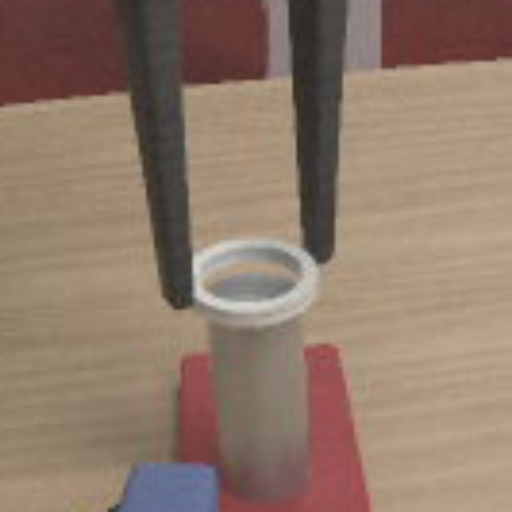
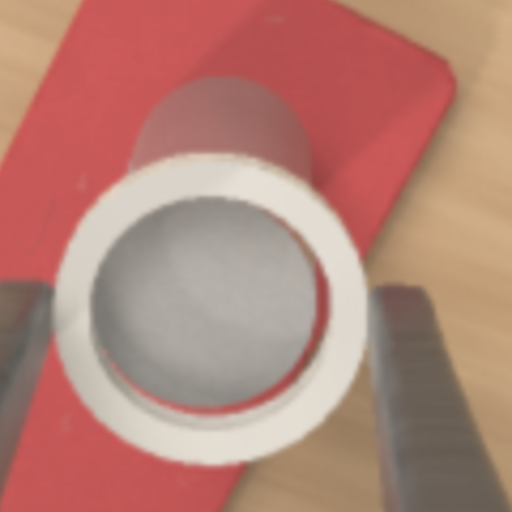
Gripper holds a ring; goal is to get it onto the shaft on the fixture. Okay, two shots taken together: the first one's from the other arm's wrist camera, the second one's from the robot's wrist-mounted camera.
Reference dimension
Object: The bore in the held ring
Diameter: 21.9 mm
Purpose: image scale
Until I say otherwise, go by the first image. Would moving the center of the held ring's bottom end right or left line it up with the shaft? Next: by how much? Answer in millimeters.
0 mm
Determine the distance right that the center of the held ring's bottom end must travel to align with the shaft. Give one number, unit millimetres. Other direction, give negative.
0
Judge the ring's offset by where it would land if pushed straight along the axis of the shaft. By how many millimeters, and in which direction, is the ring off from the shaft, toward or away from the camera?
1 mm toward the camera
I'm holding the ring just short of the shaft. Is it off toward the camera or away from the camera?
It's off toward the camera.
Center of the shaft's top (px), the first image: (253, 296)
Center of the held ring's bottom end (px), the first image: (251, 289)
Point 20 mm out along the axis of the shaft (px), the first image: (248, 212)
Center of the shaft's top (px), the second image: (203, 302)
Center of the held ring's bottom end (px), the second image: (211, 302)
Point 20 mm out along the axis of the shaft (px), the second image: (191, 383)
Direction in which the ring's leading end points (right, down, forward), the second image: [-0.01, -0.21, 0.98]
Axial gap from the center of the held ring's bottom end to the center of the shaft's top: 2 mm
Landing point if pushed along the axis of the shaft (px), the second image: (212, 293)
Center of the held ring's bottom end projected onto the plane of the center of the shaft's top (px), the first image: (252, 299)
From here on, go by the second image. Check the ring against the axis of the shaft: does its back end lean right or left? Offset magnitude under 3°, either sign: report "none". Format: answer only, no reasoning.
none
